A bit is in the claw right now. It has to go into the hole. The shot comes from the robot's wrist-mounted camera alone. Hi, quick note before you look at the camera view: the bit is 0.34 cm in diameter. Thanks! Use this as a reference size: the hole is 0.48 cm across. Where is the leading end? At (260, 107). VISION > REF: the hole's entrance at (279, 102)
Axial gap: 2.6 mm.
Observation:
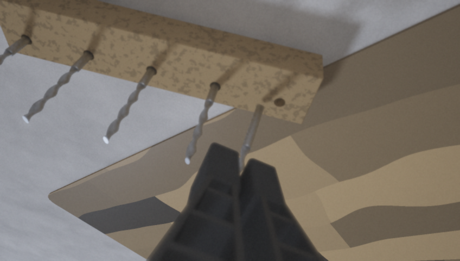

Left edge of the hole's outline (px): (273, 101)
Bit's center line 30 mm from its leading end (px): (242, 158)
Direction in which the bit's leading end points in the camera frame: [0.28, -0.66, 0.70]
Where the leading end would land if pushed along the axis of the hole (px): (261, 103)
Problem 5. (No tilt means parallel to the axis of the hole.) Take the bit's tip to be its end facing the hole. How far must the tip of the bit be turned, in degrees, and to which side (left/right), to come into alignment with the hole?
5 degrees, left
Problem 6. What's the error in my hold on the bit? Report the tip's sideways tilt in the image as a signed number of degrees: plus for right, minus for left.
5°
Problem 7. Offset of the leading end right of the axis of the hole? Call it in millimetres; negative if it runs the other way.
-8
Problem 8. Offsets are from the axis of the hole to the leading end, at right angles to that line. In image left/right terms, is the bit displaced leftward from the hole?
Yes
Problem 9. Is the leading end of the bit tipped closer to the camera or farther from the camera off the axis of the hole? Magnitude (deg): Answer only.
Farther, 1 deg
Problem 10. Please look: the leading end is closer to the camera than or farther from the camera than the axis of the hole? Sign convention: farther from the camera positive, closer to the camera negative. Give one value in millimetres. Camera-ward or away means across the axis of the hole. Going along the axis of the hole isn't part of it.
2
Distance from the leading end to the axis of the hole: 8 mm
